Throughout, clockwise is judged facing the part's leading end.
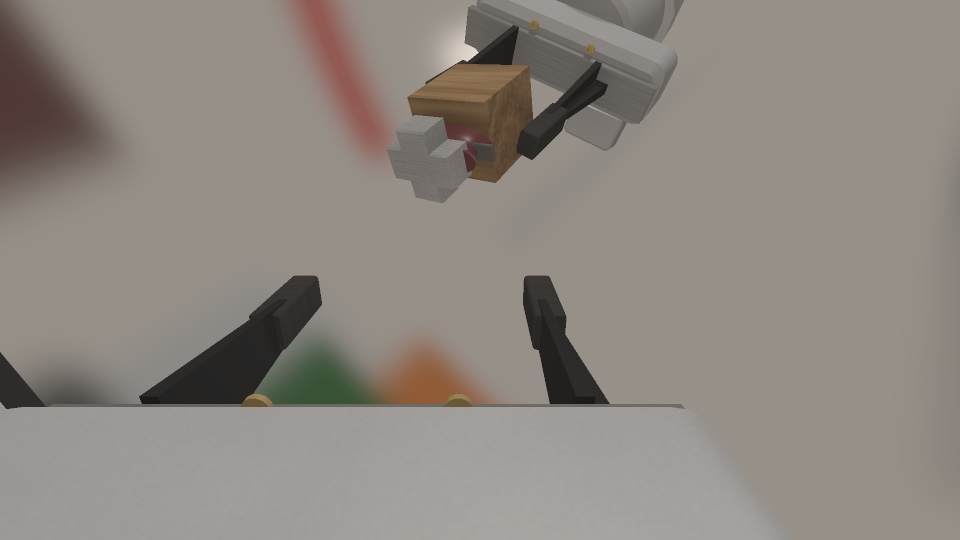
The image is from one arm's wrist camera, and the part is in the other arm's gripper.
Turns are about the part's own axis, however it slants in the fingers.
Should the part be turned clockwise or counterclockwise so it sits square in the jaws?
Clockwise
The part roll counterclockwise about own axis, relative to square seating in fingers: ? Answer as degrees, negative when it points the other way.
19.7
